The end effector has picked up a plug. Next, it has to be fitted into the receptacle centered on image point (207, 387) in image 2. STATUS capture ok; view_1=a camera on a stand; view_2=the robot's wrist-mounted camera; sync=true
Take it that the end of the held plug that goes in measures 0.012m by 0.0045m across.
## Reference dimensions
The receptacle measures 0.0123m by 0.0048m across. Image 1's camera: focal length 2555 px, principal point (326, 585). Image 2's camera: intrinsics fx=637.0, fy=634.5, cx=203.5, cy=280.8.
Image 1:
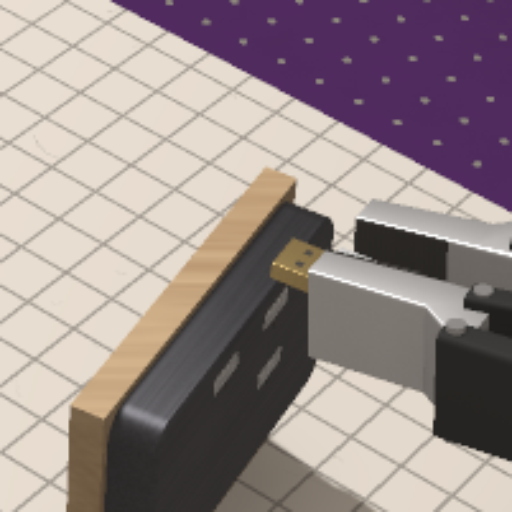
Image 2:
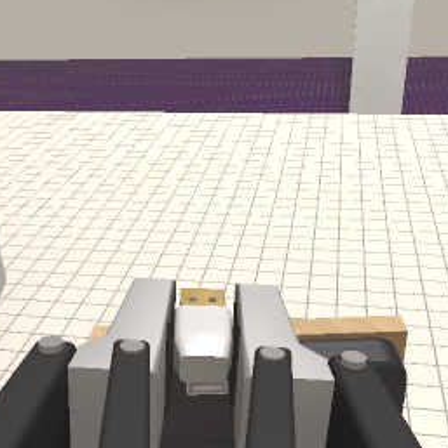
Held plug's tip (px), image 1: (281, 257)

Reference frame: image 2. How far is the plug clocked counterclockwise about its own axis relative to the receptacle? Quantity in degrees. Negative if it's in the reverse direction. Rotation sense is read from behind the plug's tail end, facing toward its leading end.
-5.1

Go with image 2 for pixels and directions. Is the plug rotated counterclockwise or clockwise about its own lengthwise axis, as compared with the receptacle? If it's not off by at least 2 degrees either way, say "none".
Clockwise
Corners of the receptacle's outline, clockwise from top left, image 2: (187, 382), (225, 381), (226, 392), (188, 393)
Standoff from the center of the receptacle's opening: 11.1 mm
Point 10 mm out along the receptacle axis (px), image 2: (206, 408)
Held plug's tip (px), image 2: (202, 294)
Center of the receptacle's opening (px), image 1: (226, 373)
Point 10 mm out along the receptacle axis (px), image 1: (262, 387)

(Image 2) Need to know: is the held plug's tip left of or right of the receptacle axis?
Left

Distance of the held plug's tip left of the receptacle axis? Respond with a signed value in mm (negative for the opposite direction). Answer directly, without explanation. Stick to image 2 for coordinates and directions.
1.7
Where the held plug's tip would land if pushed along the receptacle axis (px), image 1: (239, 241)

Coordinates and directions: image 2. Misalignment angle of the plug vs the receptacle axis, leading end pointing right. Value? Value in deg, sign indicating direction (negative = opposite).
-1.0
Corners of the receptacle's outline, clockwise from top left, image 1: (237, 351), (236, 365), (214, 394), (215, 380)
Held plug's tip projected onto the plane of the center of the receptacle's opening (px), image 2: (202, 274)

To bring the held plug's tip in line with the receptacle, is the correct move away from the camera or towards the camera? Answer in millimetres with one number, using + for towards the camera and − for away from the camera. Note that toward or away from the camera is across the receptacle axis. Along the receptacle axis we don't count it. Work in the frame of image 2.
-42.4

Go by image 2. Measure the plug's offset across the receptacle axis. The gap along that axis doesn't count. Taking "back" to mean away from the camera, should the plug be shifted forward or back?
back
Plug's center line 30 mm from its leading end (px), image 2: (203, 366)
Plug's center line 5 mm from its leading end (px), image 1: (300, 265)
